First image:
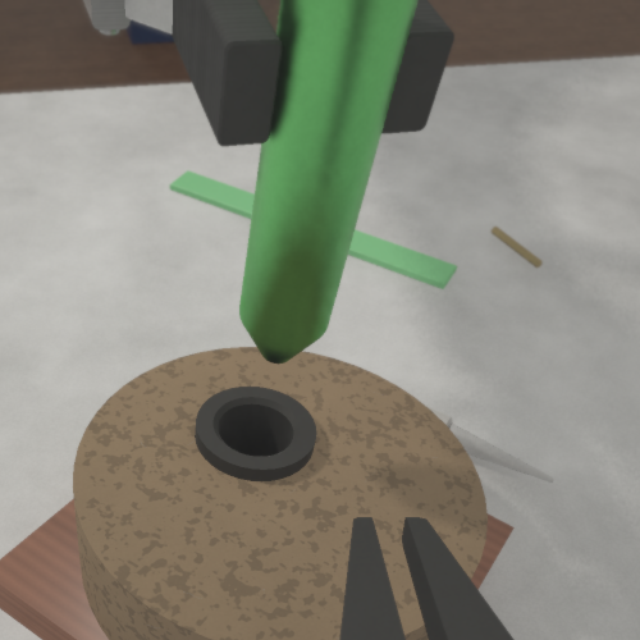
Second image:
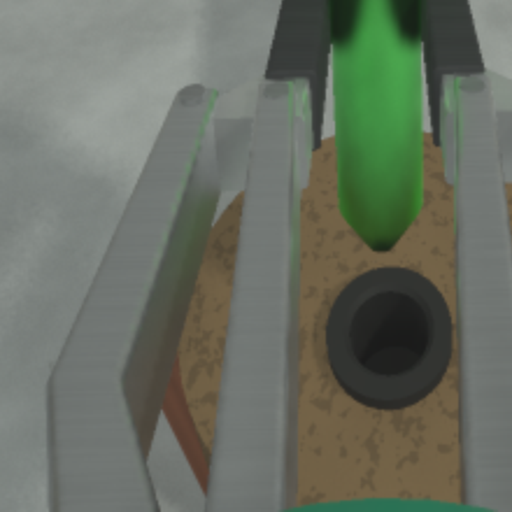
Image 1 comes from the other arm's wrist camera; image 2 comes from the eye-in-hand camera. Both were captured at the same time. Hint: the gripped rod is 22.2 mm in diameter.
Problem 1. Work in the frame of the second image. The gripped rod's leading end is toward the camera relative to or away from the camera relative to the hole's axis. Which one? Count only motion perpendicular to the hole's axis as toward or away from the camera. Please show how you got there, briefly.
The second image: tip at [381, 240], hole at [388, 328]
The first image: tip at [276, 352], hole at [256, 425]
Let g be the gap along the axis, d the offset away from the second image's camera, and s the offset to the right in the second image
s ≈ 0.2 mm
In the second image it looks 19.7 mm out along the axis: 0.5 g + 0.87 d = 19.7
In the first image it looks 19.6 mm out along the axis: 0.74 g - 0.59 d - 0.31 s = 19.6
Solving: g = 30.6 mm, d = 5.1 mm
Final answer: away

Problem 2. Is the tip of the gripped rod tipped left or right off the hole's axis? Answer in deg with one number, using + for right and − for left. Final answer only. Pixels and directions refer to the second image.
-3

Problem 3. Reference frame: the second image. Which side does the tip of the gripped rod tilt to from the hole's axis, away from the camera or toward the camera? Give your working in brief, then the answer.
Tip at [381, 240]
50 mm back along its center line: [377, 80]
If it were straight, that would be at [368, 104]
The difference has a component of 24.4 px away from the camera
At about 3.1 px/mm, that's 24.4 / 3.1 = 7.9 mm
Its rear end leans asin(7.9 / 50) = 9° that way, so its tip points toward the camera
Final answer: toward
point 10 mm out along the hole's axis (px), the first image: [260, 399]
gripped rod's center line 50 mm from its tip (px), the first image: [311, 181]
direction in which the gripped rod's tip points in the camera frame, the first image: [-0.09, 0.54, 0.84]
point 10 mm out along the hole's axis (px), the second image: [386, 306]
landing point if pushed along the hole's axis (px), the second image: [388, 309]
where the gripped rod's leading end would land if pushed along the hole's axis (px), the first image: [262, 437]

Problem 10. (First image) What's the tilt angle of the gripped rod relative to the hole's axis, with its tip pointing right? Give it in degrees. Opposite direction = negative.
-1
